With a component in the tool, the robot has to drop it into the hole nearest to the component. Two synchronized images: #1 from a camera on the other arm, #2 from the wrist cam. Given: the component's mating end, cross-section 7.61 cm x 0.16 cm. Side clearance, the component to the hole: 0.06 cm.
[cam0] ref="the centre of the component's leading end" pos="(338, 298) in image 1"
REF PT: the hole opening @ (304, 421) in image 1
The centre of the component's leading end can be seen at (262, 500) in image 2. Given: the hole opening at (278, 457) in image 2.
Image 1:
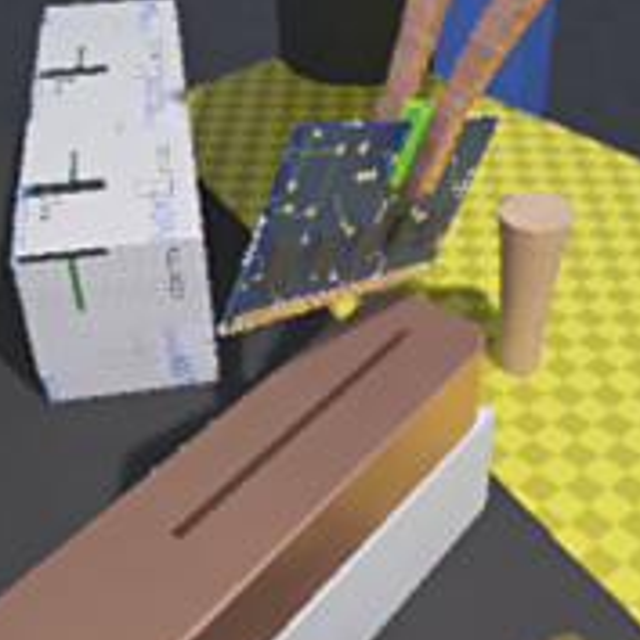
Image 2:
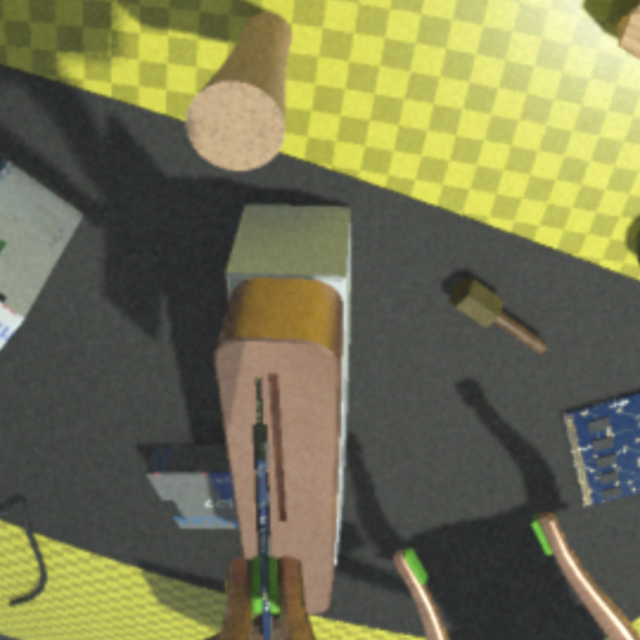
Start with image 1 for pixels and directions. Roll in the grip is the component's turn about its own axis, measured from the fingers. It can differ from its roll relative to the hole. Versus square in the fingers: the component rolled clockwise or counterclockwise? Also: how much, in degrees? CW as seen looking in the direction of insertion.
0°
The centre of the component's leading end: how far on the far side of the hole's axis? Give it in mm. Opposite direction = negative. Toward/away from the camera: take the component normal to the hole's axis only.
10.4
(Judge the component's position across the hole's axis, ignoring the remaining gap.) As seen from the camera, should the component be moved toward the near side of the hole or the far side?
near
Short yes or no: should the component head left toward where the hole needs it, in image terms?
Yes
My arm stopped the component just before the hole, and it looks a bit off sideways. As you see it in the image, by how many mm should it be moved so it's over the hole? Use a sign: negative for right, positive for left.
+8.1 mm
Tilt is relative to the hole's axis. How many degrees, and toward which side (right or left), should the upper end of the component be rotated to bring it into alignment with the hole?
22° to the left
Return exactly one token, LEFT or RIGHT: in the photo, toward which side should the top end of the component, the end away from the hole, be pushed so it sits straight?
LEFT
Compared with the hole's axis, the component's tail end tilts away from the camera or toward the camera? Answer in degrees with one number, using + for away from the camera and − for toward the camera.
11
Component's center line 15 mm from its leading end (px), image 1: (365, 236)
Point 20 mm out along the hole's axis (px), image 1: (300, 351)
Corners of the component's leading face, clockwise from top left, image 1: (223, 330), (420, 271), (425, 274), (230, 334)
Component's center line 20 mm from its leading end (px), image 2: (264, 544)
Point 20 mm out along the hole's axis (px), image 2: (269, 511)
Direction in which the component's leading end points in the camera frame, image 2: [0.04, -0.21, 0.98]
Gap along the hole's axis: 25.0 mm
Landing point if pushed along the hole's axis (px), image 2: (275, 431)
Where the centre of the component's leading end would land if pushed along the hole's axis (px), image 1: (340, 387)
